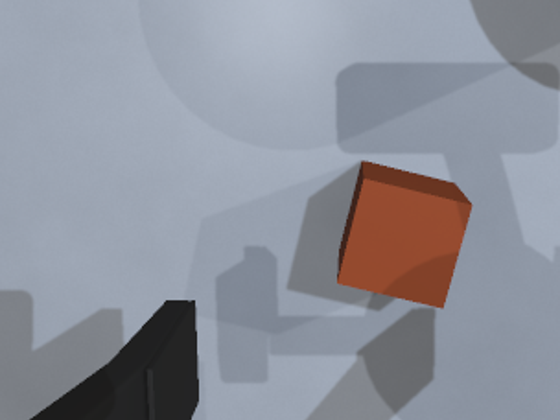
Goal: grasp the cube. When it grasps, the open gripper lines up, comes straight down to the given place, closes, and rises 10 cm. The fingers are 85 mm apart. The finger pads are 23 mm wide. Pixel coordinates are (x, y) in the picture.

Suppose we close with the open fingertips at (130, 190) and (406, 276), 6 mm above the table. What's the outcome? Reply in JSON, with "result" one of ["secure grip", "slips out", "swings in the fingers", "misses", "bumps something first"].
{"result": "bumps something first"}
